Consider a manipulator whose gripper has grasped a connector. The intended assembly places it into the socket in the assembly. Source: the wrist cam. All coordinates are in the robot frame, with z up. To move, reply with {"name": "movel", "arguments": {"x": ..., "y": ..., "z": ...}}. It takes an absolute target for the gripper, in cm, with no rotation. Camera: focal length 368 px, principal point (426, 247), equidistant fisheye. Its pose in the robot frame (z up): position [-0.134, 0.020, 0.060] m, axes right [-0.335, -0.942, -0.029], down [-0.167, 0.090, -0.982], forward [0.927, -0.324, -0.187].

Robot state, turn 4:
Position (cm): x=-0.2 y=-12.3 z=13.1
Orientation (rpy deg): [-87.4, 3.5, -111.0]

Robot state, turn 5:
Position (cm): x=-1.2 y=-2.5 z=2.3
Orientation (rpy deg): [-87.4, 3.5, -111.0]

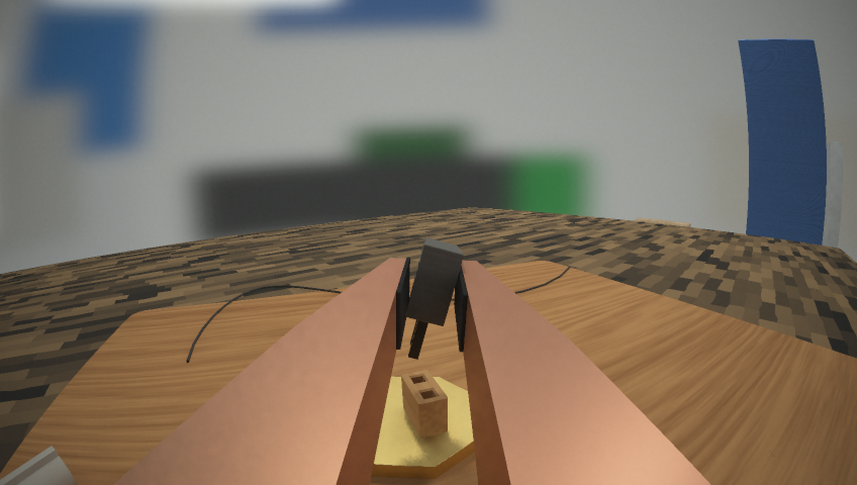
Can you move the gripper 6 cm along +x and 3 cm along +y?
{"name": "movel", "arguments": {"x": 4.8, "y": 0.5, "z": 2.3}}

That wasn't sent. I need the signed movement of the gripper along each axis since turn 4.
x=-1.0 y=9.8 z=-10.8

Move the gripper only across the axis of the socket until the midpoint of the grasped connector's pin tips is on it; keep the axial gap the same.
{"name": "movel", "arguments": {"x": -1.1, "y": -2.9, "z": 2.3}}
